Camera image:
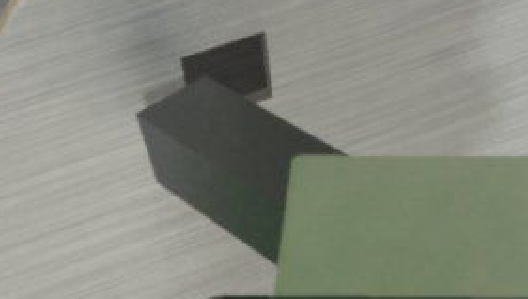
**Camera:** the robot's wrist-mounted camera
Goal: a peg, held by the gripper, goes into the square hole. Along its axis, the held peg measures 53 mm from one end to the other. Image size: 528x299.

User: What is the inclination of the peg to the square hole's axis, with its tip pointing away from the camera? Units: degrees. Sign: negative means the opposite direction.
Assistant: 8
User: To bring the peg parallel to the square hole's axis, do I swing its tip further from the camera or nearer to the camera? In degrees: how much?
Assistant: nearer, 8°
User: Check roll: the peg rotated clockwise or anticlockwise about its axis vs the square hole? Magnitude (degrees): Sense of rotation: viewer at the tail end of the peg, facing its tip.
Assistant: 0°
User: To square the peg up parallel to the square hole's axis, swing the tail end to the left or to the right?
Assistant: left
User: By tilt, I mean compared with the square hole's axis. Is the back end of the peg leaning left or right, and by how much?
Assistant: Right, 19°
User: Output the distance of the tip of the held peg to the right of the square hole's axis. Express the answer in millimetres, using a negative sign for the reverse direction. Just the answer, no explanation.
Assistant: -7.1
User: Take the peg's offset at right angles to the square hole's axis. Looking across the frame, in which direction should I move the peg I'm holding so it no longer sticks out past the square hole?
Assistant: To the right.
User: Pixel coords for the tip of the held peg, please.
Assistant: x=181, y=129
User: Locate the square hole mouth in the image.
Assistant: x=228, y=78
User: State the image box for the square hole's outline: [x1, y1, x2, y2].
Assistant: [180, 30, 273, 124]
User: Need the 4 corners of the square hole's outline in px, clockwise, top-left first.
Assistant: x=180, y=58, x=265, y=30, x=273, y=97, x=192, y=124
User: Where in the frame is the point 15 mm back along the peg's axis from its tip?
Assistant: x=265, y=181
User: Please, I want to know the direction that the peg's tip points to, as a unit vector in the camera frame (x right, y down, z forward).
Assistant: [-0.64, -0.37, 0.67]
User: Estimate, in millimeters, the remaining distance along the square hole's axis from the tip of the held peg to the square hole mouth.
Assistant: 5.4 mm
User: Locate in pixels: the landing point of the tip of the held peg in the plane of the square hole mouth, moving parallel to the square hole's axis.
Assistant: x=164, y=98
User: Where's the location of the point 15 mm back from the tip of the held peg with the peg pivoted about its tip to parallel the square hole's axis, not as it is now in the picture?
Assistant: x=231, y=224
